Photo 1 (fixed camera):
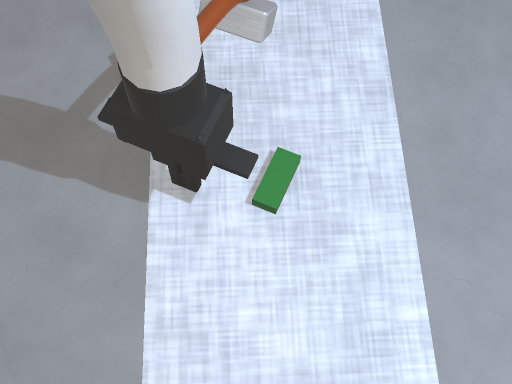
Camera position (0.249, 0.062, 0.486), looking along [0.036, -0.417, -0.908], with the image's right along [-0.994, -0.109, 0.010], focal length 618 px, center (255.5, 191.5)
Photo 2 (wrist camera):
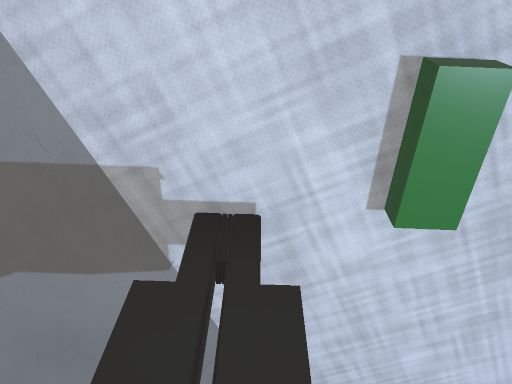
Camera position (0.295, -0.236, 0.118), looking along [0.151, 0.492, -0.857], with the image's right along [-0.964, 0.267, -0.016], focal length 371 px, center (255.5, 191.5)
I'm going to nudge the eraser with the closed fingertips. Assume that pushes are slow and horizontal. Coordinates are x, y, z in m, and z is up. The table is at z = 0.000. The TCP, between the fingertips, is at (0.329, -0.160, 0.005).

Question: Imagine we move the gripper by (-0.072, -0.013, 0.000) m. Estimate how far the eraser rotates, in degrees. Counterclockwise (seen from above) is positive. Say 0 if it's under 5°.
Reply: 0
